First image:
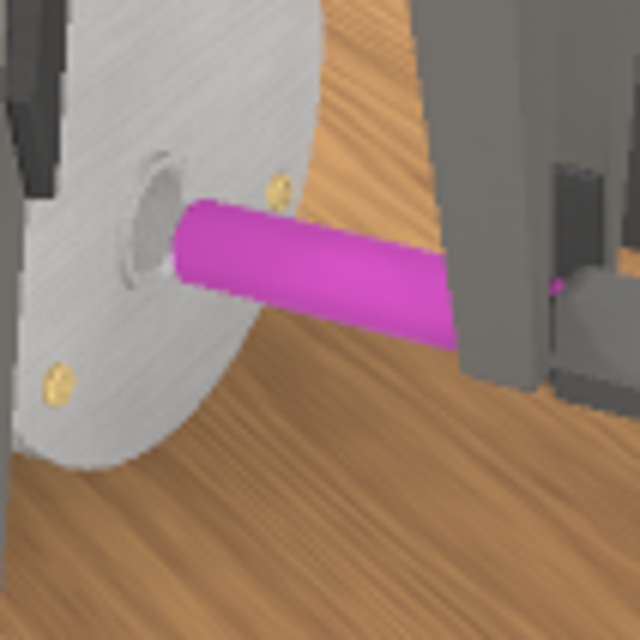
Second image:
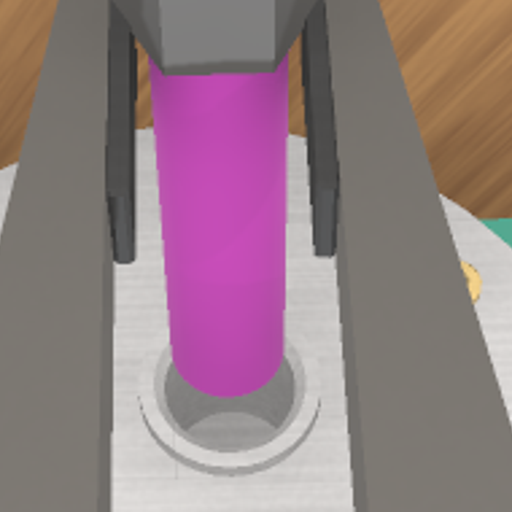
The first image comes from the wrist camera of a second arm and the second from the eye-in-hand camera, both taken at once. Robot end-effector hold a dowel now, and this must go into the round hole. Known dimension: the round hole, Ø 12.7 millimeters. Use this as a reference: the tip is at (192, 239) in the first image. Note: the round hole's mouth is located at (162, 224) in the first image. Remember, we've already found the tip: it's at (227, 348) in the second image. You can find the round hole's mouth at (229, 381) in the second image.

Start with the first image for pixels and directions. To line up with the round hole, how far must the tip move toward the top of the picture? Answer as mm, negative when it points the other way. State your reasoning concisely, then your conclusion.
Tip at (192, 239), round hole at (162, 224)
Gap along the axis ≈ 4.2 mm
Pushed straight in, it lands at (163, 232)
Its miss has a component of 8.4 px toward the bottom of the picture
Scale that way ≈ 8.12 px/mm
Offset = 8.4 / 8.12 = 1.0 mm
Answer: 1.0
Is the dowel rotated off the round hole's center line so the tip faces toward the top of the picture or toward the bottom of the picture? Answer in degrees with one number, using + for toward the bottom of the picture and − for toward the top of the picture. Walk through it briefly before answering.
Tip at (192, 239)
50 mm back along its center line: (558, 329)
If it were straight, that would be at (558, 329)
The difference has a component of 0.0 px toward the top of the picture
At about 8.76 px/mm, that's 0.0 / 8.76 = 0.0 mm
Its back end leans asin(0.0 / 50) = 0° that way
Answer: 0
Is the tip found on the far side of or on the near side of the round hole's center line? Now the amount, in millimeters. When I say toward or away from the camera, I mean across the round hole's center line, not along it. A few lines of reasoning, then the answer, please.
The first image: tip at (192, 239), round hole at (162, 224)
The second image: tip at (227, 348), round hole at (229, 381)
Let g be the gap along the axis, d the offset away from the first image's camera, and s the offset downward in the first image
s ≈ 1.0 mm
In the first image it looks 4.0 mm out along the axis: 0.87 g + 0.49 d = 4.0
In the second image it looks -0.1 mm across the axis (right is positive): -0.84 d + 0.54 s = -0.1
Solving: g = 4.2 mm, d = 0.8 mm
Answer: 0.8 mm to the far side
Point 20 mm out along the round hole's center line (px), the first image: (301, 257)
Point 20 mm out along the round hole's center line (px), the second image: (226, 271)
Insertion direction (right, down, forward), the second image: [0.03, 0.66, 0.75]
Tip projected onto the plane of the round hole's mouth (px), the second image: (228, 369)
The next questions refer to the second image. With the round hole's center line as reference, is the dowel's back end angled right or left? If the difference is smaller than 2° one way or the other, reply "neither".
neither
